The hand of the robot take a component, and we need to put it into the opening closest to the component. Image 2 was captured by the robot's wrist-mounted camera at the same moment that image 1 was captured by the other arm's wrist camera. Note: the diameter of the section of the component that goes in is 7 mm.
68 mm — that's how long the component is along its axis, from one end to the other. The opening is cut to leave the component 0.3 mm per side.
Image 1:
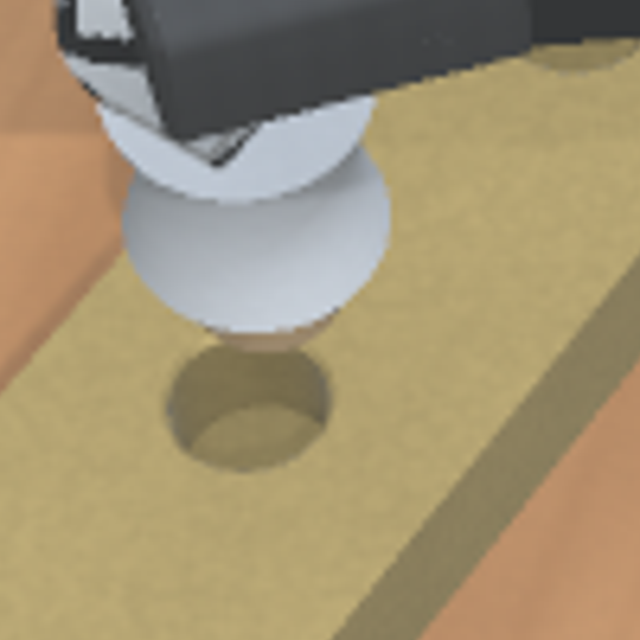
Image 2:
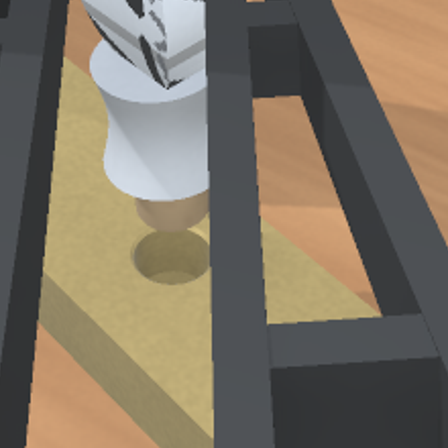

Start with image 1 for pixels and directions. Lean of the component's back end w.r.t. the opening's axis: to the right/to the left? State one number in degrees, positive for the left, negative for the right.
-1

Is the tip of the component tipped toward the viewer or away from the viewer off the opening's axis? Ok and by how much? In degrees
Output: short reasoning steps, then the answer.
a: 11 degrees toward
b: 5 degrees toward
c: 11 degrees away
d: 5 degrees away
Tip at [267, 290]
10 mm back along its center line: [250, 174]
If it were straight, that would be at [244, 159]
The difference has a component of 14.9 px toward the viewer
At about 18.3 px/mm, that's 14.9 / 18.3 = 0.8 mm
Its back end leans asin(0.8 / 10) = 5° that way, so its tip points away from the viewer
Answer: d

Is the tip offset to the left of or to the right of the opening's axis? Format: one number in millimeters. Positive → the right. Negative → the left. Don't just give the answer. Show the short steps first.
Tip at [267, 290], opening at [247, 399]
Gap along the axis ≈ 7.9 mm
Pushed straight in, it lands at [285, 386]
Its miss has a component of 39.0 px to the right
Scale that way ≈ 21.55 px/mm
Offset = 39.0 / 21.55 = 1.8 mm
Answer: 1.8

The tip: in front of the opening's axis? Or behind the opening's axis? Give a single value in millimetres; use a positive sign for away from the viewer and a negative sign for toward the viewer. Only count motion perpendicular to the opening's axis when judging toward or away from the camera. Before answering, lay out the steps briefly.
Image 1: tip at [267, 290], opening at [247, 399]
Image 2: tip at [174, 206], opening at [172, 253]
Let g be the gap along the axis, d the offset away from image 1's camera, and s the offset to the right in image 1
s ≈ 1.8 mm
In image 1 it looks 4.7 mm out along the axis: 0.57 g + 0.82 d - 0.01 s = 4.7
In image 2 it looks 4.3 mm out along the axis: 0.71 g - 0.09 d - 0.7 s = 4.3
Solving: g = 7.9 mm, d = 0.3 mm
Answer: 0.3
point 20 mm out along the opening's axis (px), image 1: [198, 143]
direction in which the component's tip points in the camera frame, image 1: [-0.08, 0.44, 0.89]
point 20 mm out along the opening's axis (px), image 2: [172, 90]
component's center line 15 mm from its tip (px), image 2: [160, 79]
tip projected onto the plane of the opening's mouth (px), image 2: [174, 267]
